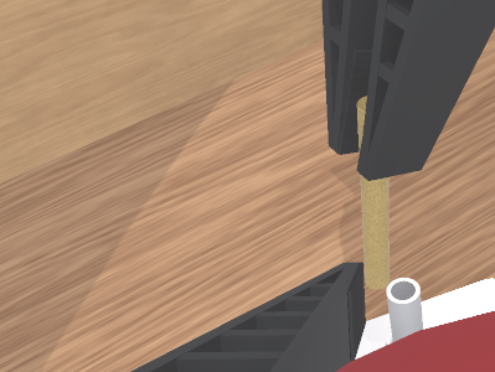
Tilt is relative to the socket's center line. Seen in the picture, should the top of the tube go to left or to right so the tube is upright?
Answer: left
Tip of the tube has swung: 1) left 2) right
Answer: 1
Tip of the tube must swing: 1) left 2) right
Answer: 2
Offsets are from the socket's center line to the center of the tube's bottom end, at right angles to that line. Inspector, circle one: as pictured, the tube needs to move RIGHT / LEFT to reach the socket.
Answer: Right
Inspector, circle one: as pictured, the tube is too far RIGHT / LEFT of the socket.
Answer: Left
